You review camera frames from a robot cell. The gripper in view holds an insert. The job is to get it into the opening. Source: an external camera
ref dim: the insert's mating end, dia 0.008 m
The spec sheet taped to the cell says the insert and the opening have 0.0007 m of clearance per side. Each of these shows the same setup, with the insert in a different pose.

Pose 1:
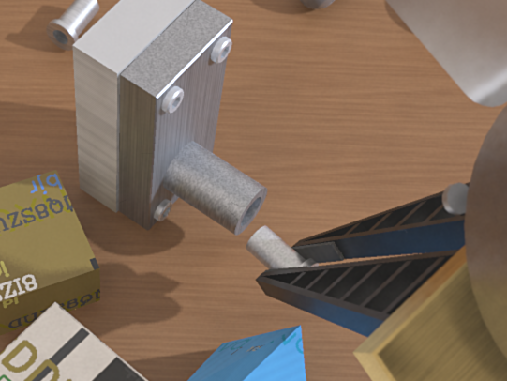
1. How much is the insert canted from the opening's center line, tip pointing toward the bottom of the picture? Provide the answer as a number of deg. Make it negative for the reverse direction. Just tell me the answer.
-7
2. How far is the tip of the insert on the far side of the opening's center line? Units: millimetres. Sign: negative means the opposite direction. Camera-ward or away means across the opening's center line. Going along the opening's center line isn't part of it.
-10

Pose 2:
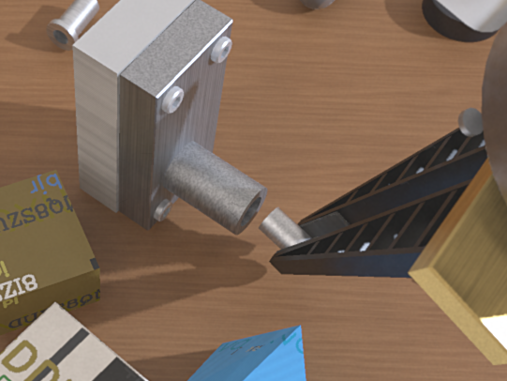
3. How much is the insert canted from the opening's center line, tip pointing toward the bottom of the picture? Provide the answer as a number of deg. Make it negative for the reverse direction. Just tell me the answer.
-10
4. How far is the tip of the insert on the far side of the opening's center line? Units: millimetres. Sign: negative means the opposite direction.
5

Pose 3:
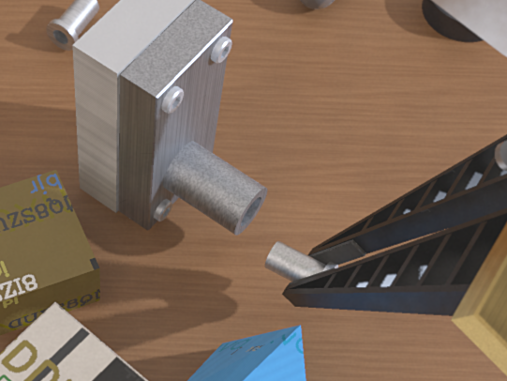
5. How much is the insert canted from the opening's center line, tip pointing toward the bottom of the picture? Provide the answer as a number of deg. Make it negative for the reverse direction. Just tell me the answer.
6
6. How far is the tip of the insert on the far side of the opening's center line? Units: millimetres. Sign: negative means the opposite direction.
-3

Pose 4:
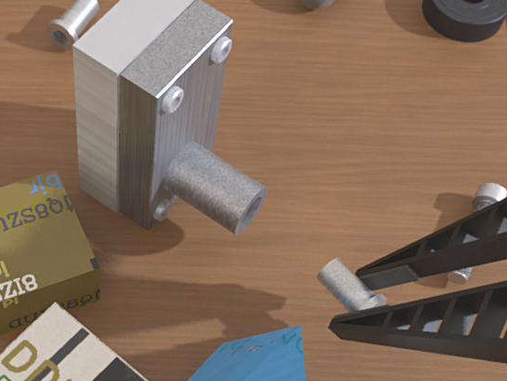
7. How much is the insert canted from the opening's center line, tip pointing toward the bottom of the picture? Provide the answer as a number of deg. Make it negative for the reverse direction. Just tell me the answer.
-12
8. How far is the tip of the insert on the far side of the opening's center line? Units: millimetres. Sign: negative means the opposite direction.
1
